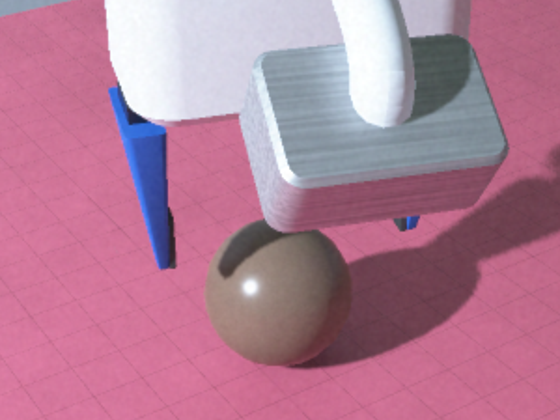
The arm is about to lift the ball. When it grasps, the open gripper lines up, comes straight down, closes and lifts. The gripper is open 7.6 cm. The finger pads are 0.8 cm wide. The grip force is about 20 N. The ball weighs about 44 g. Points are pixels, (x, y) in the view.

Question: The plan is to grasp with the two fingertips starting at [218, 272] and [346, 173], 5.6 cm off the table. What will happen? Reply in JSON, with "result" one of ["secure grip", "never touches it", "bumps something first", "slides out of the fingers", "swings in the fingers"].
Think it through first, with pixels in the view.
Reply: Way in: clear.
Between the pads: nothing. They close 0.4 cm short of it.
Answer: {"result": "never touches it"}
